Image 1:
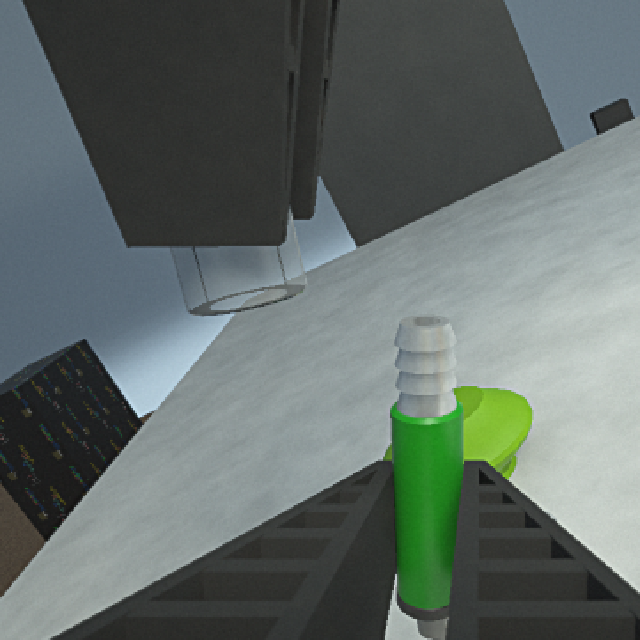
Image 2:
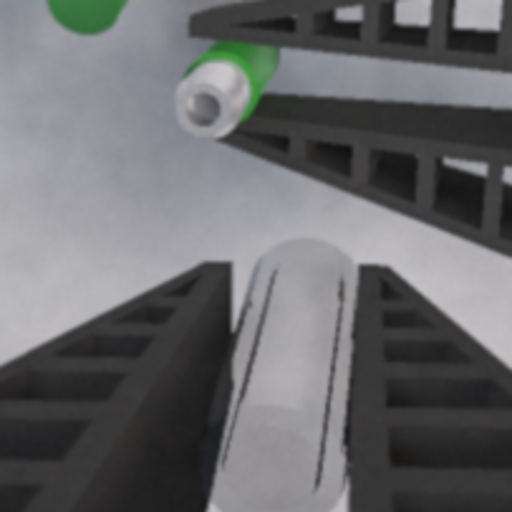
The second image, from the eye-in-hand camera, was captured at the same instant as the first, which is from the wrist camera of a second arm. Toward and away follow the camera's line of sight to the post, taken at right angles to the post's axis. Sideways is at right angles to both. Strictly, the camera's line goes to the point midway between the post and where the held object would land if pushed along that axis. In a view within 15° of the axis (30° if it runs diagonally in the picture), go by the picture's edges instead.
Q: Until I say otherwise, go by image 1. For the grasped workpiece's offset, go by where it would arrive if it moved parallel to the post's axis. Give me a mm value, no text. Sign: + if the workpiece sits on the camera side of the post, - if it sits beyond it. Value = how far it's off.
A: 11.0

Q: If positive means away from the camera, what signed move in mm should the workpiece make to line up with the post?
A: +11.0 mm

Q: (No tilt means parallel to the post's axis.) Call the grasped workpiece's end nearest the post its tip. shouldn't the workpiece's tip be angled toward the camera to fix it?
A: no

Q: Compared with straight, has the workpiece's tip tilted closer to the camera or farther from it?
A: Closer to the camera.

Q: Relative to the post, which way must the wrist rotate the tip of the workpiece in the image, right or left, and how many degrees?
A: Left, 9 degrees
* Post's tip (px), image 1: (424, 321)
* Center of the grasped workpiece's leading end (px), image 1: (249, 299)
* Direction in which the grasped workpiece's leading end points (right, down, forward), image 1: [0.16, 0.95, 0.25]
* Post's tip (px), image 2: (203, 109)
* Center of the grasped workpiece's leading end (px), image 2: (306, 288)
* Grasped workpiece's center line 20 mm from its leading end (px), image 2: (288, 385)
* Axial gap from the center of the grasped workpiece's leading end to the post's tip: 7.6 mm
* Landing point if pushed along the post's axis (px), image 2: (310, 267)
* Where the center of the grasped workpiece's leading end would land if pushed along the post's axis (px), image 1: (254, 356)
